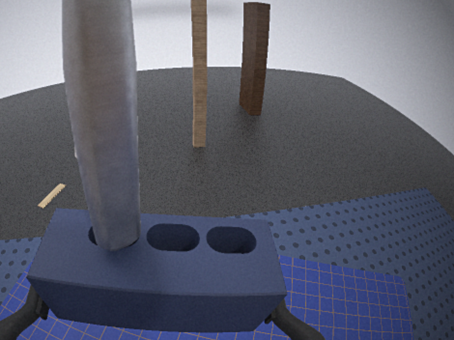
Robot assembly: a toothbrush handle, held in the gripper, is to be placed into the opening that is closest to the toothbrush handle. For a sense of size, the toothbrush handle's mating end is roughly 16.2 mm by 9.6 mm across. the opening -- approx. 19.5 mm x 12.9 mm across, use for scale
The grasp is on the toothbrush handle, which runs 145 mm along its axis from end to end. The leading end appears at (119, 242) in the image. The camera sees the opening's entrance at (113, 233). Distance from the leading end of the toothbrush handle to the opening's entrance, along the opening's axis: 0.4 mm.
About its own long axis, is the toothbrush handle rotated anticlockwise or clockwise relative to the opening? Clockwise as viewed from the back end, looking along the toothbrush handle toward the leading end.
anticlockwise

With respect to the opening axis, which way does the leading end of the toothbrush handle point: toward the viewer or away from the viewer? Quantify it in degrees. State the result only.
0°

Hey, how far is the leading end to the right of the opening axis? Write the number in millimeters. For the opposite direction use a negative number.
+2

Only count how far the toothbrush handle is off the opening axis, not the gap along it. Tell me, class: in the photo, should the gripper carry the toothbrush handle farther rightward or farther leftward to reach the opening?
It should carry it farther leftward.

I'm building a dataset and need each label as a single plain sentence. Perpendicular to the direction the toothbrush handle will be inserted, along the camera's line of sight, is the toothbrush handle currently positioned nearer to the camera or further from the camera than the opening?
It is positioned nearer to the camera.

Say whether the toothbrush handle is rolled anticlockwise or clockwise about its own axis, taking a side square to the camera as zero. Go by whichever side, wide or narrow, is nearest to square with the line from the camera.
anticlockwise
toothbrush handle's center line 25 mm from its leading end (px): (112, 187)
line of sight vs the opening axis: 41°
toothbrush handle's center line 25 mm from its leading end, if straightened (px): (111, 187)
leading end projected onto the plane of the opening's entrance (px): (119, 243)
